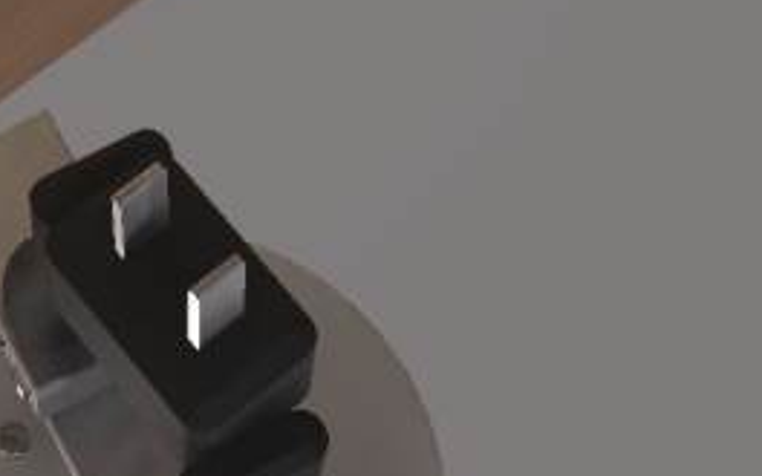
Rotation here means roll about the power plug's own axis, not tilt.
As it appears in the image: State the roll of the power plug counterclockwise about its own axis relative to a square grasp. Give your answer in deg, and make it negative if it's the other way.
11

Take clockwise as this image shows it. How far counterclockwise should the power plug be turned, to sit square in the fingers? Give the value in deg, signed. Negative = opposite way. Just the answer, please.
-11

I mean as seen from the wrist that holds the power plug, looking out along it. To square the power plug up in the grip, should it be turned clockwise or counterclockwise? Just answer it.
Counterclockwise
